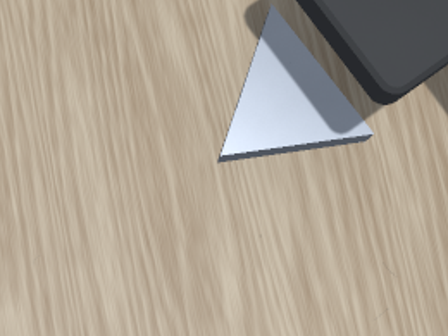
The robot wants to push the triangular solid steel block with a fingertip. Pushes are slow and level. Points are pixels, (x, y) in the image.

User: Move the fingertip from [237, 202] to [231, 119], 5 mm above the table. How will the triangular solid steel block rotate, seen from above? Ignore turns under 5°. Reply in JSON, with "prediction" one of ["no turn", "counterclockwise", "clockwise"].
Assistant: {"prediction": "clockwise"}
